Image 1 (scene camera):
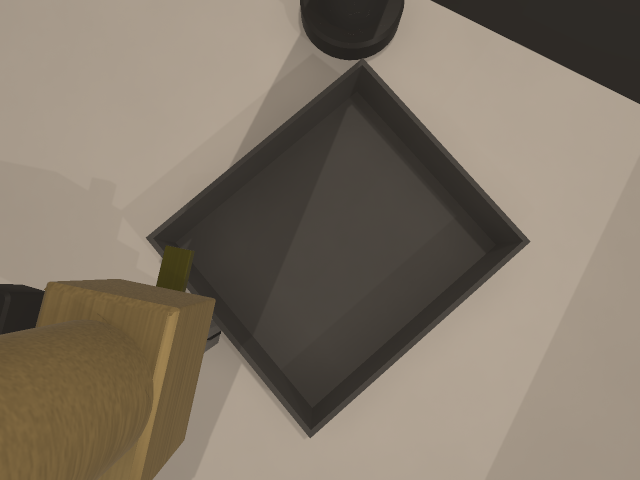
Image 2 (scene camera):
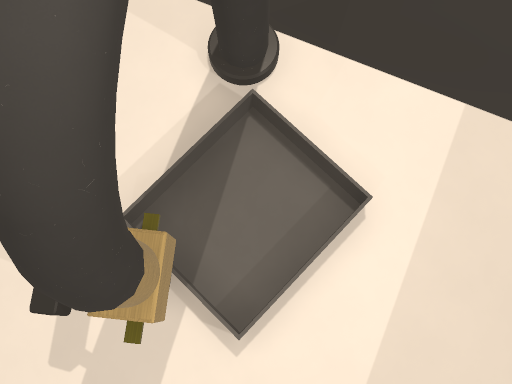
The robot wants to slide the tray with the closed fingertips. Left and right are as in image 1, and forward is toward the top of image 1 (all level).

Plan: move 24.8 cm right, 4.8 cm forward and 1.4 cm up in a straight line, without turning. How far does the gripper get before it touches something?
About 0.6 cm
